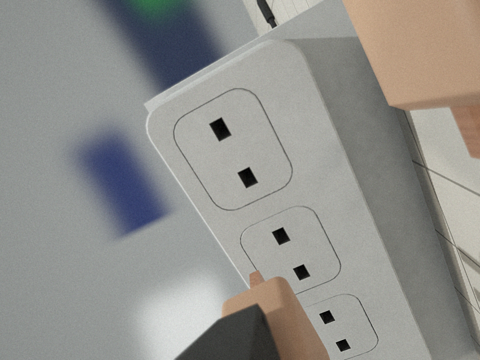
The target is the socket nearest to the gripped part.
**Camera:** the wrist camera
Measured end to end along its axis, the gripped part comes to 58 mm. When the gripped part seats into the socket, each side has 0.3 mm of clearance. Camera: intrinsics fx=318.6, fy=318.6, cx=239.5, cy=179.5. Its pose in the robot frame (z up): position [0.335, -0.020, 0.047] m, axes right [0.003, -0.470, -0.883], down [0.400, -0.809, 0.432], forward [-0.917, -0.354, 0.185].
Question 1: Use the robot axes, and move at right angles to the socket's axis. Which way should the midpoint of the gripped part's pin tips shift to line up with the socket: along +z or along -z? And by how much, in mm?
-z, 12.7 mm
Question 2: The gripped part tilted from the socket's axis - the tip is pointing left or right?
left
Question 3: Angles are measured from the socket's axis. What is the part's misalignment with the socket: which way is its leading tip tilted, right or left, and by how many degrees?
Left, 2 degrees
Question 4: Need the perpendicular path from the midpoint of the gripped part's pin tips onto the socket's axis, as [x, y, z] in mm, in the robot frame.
[0.0, 0.8, -12.7]
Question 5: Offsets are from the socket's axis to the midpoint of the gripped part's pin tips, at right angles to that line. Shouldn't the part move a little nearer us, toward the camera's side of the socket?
Yes
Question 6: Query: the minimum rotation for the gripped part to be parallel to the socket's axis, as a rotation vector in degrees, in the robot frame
[0, -5, -8]
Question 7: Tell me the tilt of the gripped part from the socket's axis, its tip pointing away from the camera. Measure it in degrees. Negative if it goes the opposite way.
9
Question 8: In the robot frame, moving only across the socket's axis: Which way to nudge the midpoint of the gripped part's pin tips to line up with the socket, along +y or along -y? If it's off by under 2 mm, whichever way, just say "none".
none
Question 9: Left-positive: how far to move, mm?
-12.0 mm
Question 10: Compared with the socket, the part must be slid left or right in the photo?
Right
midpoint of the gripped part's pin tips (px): (270, 299)
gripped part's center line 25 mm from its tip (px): (278, 347)
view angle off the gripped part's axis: 35 degrees
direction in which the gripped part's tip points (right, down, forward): [-0.01, -0.25, 0.97]
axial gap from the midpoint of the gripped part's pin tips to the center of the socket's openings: 19.6 mm
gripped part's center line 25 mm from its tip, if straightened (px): (277, 357)
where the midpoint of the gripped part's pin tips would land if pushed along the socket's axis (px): (266, 267)
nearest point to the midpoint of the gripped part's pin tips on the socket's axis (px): (299, 286)
